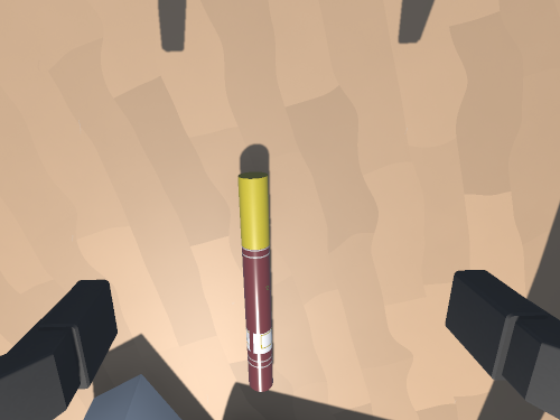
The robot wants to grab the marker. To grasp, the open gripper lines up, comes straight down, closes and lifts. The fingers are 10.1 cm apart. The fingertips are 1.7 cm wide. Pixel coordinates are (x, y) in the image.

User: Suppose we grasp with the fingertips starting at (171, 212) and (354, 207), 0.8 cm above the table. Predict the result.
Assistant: It's held firmly, and lifts cleanly.
